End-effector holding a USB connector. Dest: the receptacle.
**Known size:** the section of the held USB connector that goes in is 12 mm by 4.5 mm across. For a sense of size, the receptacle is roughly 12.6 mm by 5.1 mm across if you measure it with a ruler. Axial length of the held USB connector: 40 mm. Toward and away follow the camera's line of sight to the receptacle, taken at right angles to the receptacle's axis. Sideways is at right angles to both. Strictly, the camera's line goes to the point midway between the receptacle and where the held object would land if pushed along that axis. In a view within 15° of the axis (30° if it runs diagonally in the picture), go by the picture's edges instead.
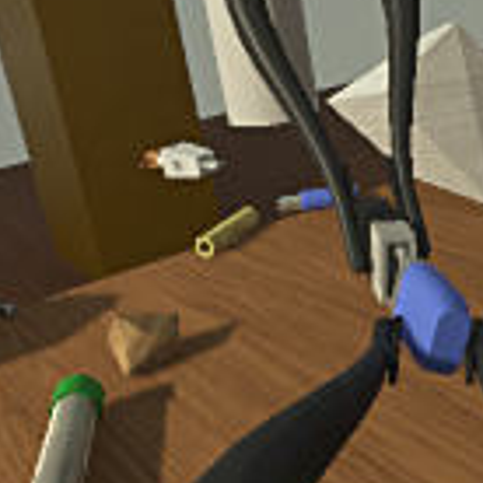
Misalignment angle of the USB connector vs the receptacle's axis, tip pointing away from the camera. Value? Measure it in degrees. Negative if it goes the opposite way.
3.1
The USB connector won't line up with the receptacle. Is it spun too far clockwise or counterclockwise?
It's spun 15.7° too far clockwise.
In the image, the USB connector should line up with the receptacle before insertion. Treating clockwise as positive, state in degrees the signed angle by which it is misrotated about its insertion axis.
+15.7°
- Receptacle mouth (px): (398, 269)
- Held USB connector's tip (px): (405, 283)
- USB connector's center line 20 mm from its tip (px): (424, 309)
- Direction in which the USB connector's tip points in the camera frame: [-0.22, -0.19, 0.96]
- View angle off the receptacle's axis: 20.2 deg
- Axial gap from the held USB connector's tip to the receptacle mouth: 9 mm
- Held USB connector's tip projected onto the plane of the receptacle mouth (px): (397, 270)
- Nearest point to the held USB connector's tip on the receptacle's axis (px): (405, 282)
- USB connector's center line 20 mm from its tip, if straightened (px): (424, 315)
